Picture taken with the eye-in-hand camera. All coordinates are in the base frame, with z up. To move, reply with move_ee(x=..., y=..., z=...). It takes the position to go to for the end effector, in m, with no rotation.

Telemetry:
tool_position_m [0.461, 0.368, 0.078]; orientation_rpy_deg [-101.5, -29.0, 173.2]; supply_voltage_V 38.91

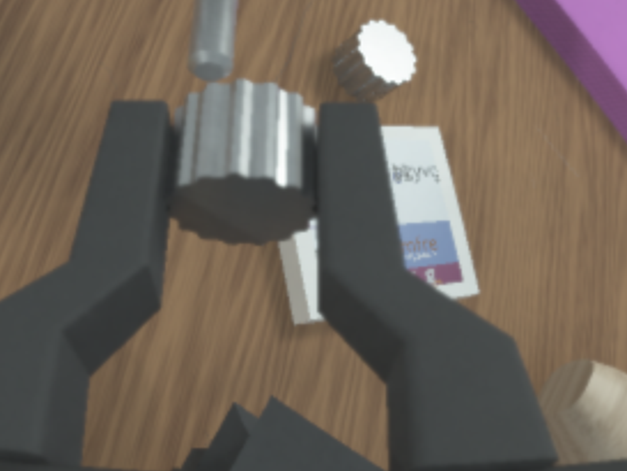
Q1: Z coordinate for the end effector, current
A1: 0.078 m

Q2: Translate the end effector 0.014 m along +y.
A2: move_ee(x=0.461, y=0.382, z=0.078)
